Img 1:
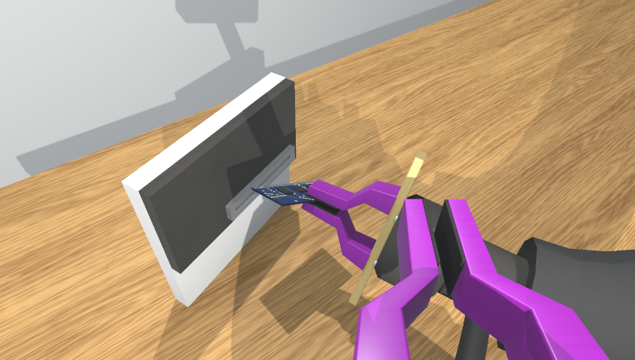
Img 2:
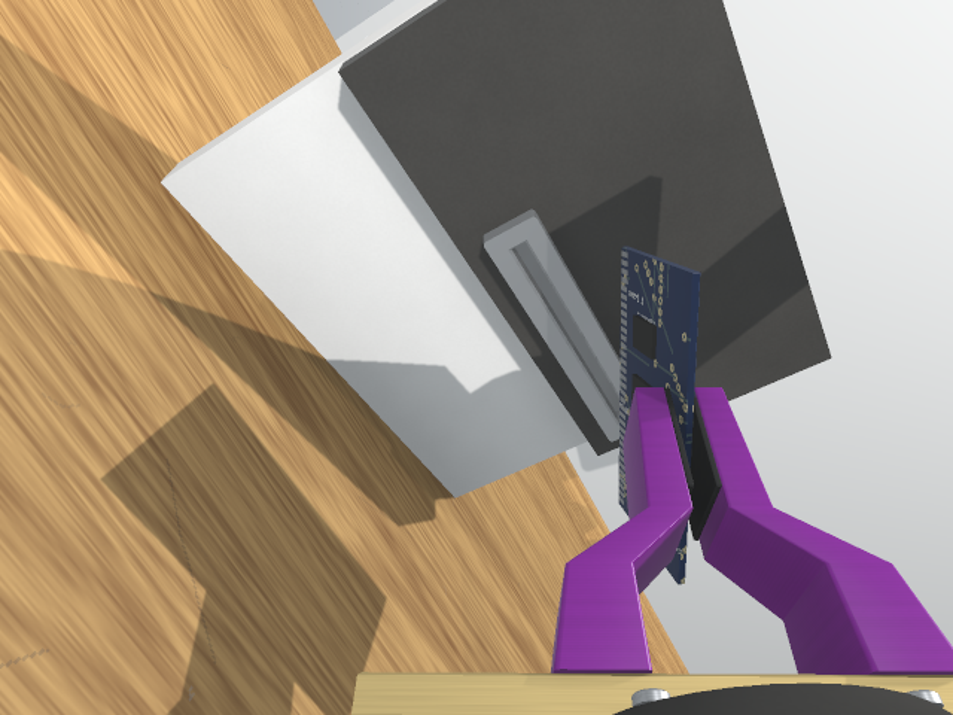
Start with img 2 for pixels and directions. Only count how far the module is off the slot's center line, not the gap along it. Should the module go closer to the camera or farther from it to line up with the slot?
Farther

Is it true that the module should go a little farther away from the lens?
Yes

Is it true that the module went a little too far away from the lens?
No

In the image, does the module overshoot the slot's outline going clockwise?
Yes.

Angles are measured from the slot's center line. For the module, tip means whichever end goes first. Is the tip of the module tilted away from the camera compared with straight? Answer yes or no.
yes

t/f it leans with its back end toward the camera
true

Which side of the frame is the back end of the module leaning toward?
Right

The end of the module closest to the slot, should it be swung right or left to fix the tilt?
It should be swung right.

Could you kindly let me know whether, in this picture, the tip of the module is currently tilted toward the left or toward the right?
The tip is tilted toward the left.

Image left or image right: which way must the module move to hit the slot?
Image left
